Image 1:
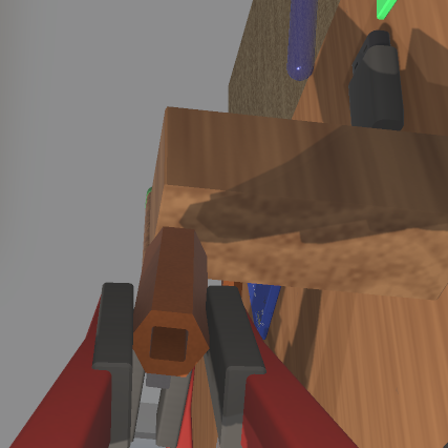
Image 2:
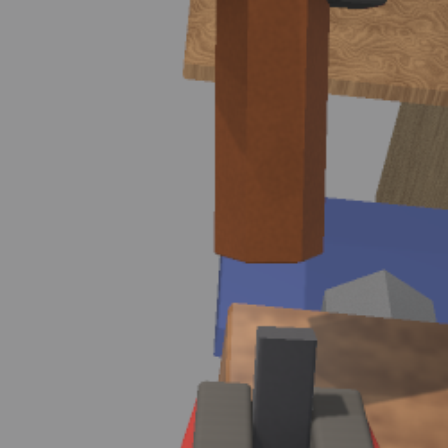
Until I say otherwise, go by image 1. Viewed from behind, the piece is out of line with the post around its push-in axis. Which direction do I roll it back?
Clockwise
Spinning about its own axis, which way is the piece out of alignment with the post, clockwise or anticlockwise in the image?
It's out anticlockwise.
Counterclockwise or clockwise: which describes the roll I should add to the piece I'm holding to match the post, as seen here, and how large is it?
Clockwise, 2°.
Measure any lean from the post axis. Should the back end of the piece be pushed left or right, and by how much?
Right, 3°
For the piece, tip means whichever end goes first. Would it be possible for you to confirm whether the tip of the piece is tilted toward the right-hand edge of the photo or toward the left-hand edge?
It is tilted toward the right-hand edge.
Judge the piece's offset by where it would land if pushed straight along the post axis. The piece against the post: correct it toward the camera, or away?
away
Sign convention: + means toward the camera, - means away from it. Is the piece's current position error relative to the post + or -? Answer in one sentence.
The error is +.
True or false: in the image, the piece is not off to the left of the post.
True
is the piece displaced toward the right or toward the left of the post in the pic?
toward the right
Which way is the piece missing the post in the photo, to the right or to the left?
It's missing it to the right.
